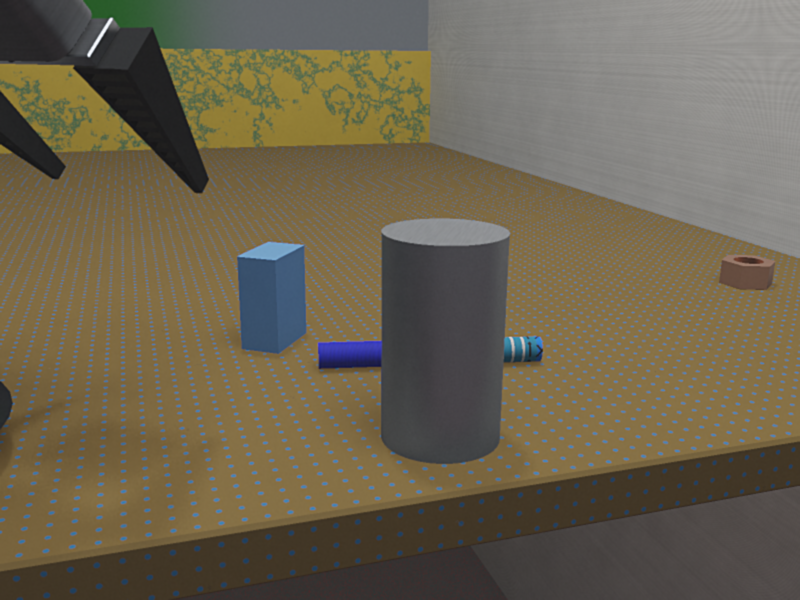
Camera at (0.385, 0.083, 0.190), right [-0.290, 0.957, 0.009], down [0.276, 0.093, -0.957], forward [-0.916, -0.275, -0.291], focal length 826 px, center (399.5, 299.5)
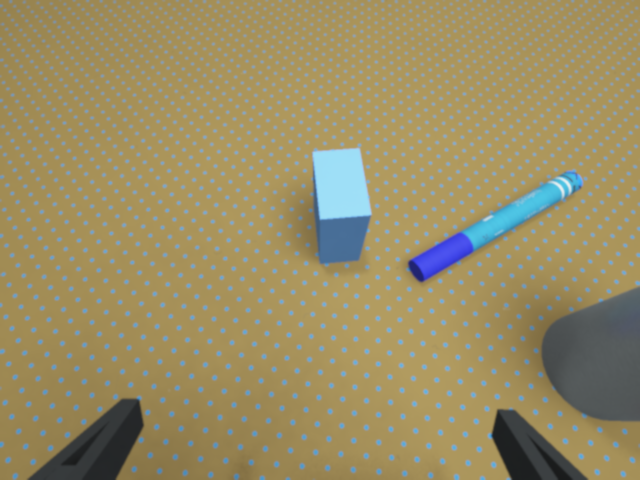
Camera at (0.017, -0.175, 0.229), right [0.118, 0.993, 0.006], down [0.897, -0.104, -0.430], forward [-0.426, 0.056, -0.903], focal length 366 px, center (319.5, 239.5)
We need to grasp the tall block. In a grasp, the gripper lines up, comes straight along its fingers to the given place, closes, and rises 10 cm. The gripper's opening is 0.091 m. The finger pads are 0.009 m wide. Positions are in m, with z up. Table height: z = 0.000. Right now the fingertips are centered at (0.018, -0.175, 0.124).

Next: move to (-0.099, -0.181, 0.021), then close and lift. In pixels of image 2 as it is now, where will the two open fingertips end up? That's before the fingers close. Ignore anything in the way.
(216, 217) and (357, 220)

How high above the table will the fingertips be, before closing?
0.021 m

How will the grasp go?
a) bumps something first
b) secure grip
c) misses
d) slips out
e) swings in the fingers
a
